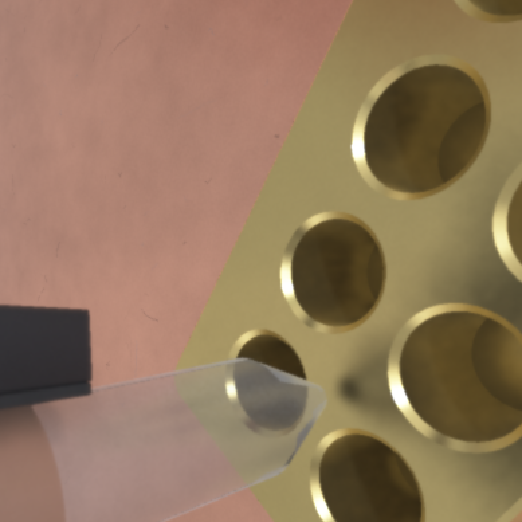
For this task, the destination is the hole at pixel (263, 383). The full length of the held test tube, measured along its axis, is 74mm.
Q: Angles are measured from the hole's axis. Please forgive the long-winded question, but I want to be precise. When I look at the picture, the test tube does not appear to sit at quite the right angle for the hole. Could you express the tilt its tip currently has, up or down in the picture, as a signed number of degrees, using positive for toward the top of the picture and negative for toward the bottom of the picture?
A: +2°
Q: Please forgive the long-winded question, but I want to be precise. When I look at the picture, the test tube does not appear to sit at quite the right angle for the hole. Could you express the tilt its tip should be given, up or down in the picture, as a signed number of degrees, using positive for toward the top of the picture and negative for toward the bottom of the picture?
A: -2°
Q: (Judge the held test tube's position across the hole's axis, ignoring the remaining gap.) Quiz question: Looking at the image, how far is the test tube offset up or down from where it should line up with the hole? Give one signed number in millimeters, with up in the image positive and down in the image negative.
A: -5 mm
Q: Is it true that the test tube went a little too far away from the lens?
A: No
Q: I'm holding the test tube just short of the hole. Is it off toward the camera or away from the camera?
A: It's off toward the camera.
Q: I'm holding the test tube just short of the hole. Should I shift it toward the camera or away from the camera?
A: I should shift it away from the camera.
